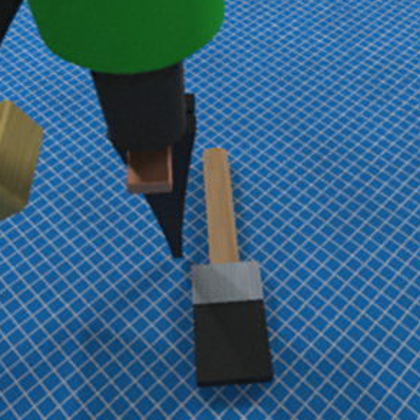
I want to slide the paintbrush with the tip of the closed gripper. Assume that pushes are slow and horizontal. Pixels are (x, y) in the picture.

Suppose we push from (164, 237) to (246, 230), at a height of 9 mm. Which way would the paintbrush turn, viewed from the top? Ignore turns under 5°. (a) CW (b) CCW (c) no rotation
a
